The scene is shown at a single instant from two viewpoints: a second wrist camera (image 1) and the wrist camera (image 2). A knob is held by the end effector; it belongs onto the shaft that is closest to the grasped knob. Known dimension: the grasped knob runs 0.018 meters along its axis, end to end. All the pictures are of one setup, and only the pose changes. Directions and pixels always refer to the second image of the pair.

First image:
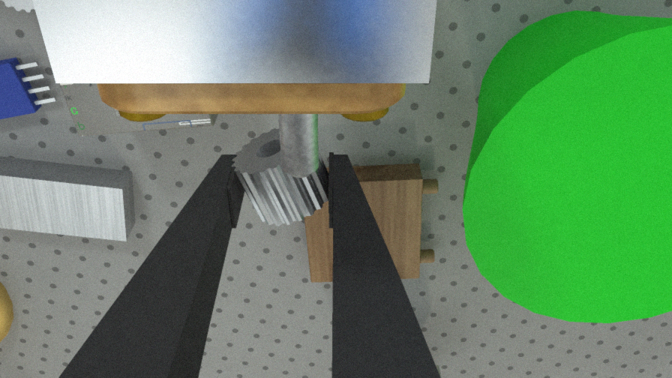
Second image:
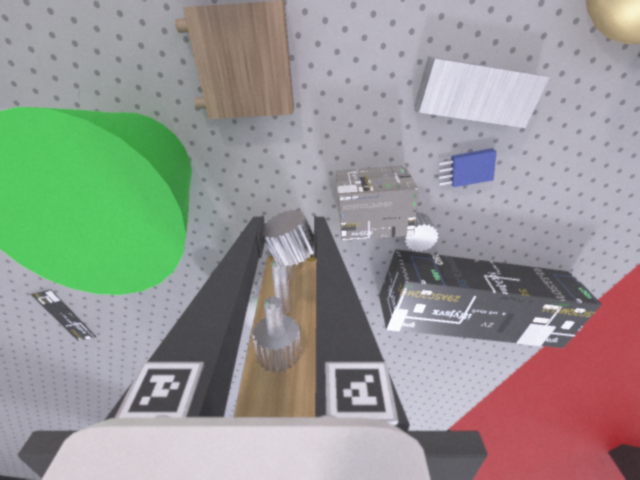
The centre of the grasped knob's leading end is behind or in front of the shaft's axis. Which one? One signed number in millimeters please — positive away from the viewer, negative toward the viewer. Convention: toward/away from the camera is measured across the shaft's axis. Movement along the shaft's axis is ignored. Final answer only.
-4.7

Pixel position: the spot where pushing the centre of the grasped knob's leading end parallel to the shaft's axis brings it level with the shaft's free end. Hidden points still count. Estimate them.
(296, 264)

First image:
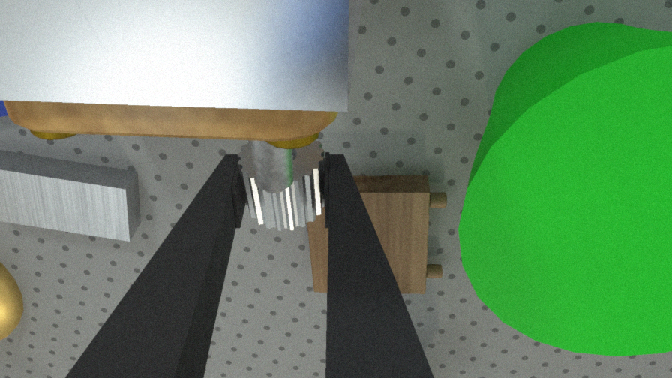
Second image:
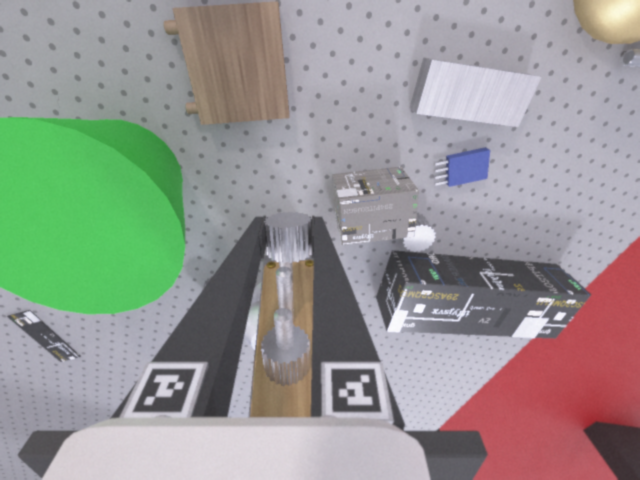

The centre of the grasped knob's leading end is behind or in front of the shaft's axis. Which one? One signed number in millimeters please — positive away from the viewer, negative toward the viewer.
0.7

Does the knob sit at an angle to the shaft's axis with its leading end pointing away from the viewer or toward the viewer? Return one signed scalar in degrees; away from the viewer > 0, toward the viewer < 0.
-11

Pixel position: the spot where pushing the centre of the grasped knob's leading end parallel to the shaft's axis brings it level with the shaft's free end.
(291, 267)

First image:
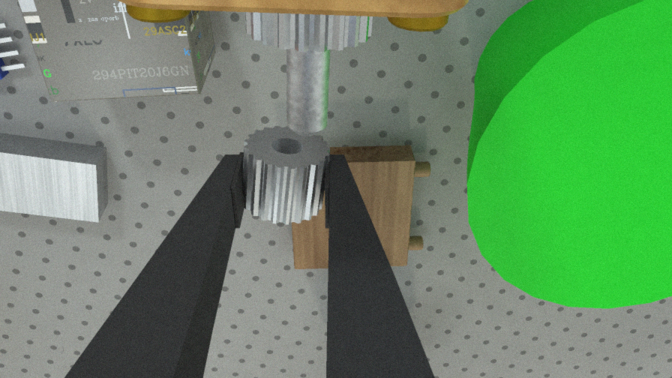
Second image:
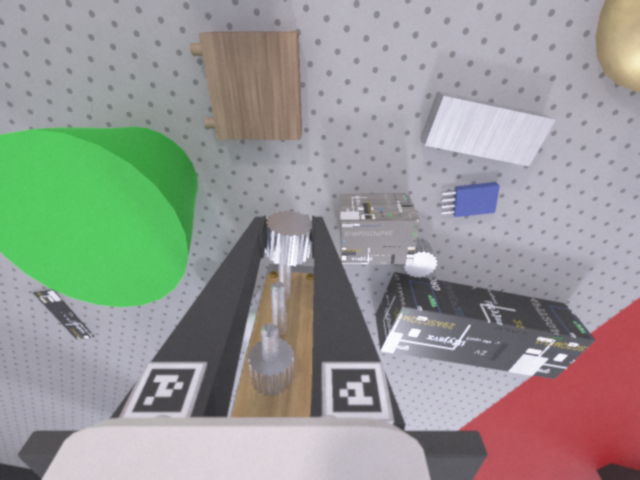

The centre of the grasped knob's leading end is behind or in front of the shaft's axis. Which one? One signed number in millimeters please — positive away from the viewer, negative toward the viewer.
1.1

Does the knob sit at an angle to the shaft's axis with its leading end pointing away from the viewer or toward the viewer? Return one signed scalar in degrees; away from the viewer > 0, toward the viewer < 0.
1

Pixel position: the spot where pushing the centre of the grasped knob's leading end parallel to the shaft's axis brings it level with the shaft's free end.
(287, 283)

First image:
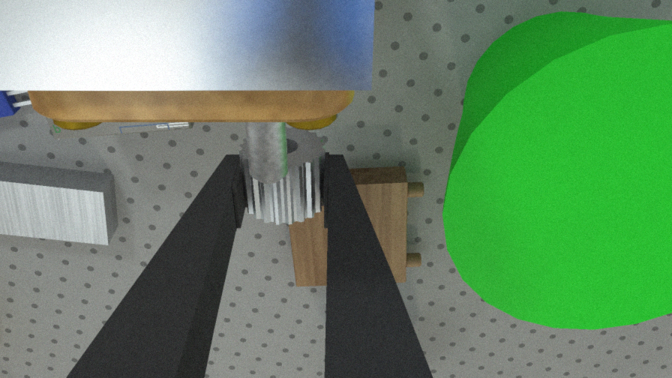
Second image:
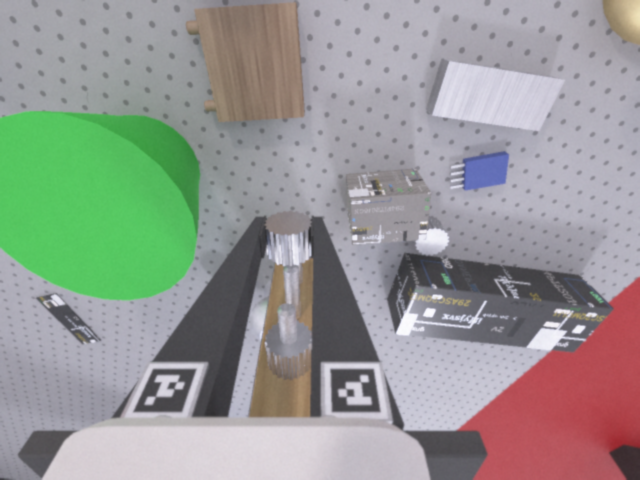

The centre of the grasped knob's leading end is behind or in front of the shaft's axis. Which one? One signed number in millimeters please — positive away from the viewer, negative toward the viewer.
0.0

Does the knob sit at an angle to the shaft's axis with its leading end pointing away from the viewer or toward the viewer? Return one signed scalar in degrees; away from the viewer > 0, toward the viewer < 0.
0

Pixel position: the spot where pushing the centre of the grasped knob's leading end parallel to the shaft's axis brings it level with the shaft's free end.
(290, 265)
